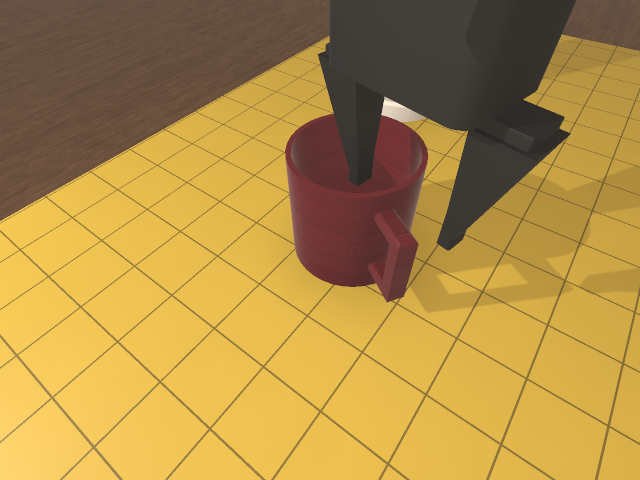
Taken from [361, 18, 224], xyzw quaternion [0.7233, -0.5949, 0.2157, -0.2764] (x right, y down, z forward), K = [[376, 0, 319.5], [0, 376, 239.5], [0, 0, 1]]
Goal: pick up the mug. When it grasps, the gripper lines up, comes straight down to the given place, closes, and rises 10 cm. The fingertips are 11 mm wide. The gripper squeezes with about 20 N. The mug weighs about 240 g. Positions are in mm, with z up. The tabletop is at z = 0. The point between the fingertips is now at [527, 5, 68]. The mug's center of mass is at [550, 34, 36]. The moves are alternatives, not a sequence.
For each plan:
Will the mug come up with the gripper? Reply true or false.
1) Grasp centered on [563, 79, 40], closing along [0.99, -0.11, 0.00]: false
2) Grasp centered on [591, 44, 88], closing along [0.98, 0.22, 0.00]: false
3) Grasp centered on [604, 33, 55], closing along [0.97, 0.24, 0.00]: true
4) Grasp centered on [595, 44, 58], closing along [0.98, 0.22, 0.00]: true
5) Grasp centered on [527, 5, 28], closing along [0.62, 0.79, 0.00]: true
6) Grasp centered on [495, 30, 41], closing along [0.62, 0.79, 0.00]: false
